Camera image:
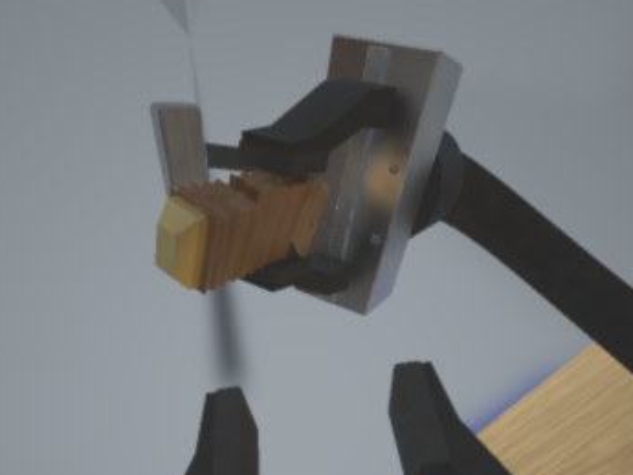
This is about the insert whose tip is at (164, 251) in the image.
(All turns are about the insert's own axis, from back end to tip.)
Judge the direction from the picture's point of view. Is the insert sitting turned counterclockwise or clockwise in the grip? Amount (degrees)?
13 degrees clockwise
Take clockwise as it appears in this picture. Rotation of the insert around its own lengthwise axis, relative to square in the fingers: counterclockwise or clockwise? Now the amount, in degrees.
13 degrees clockwise
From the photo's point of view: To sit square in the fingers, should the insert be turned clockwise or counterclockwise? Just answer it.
Counterclockwise
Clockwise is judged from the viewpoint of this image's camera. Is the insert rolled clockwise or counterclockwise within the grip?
Clockwise
